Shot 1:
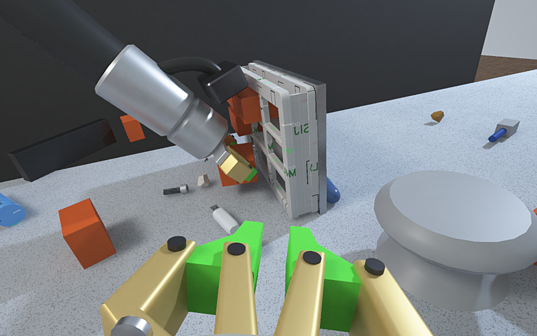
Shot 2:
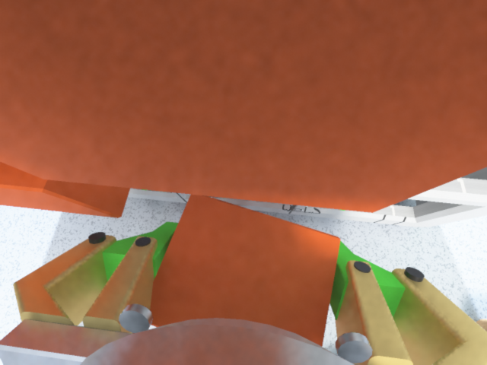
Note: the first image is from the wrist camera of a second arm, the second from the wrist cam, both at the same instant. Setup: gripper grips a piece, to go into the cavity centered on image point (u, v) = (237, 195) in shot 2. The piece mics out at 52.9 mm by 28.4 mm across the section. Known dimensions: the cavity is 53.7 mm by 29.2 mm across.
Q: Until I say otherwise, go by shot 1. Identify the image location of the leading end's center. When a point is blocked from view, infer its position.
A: (254, 160)
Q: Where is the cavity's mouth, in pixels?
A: (261, 159)
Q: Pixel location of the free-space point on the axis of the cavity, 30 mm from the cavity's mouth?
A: (239, 164)
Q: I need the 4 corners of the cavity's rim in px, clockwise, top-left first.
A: (254, 141), (266, 157), (268, 178), (257, 160)
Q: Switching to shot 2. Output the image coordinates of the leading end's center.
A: (261, 220)
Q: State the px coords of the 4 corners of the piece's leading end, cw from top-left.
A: (194, 191), (338, 236), (314, 243), (207, 209)
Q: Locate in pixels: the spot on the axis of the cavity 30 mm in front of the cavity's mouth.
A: (227, 265)
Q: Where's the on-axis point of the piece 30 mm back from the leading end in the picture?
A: (237, 299)
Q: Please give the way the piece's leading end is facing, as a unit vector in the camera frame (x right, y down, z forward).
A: [0.31, -0.90, 0.32]
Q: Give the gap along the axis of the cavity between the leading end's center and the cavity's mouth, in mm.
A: 11.5 mm
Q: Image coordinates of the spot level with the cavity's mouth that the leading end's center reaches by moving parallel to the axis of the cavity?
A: (263, 193)
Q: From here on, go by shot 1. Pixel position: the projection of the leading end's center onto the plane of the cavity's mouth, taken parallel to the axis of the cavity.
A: (263, 158)
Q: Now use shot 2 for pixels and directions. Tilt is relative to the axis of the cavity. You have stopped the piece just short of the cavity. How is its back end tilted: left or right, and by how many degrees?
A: Left, 12°
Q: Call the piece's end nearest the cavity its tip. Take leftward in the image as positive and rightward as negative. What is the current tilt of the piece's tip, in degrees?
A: -12°
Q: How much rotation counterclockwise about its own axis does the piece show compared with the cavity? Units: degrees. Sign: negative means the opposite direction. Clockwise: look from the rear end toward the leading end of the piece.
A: 0
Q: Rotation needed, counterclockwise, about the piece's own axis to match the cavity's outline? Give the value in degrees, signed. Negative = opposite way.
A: 0
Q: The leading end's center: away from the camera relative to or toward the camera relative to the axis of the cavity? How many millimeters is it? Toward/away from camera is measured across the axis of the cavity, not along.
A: Toward, 6.3 mm
